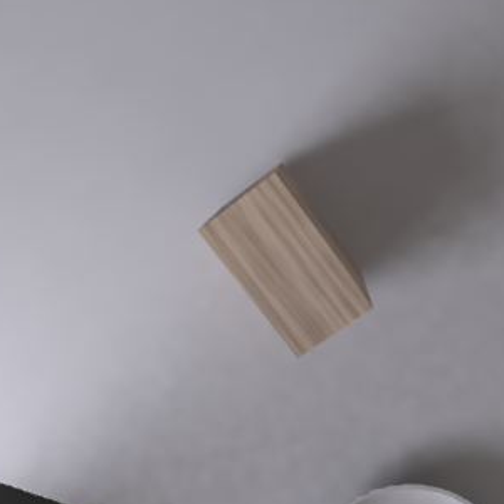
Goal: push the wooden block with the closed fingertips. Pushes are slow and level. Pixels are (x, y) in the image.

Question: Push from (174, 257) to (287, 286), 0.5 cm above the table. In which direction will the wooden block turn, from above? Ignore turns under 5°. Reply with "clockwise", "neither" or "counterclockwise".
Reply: counterclockwise
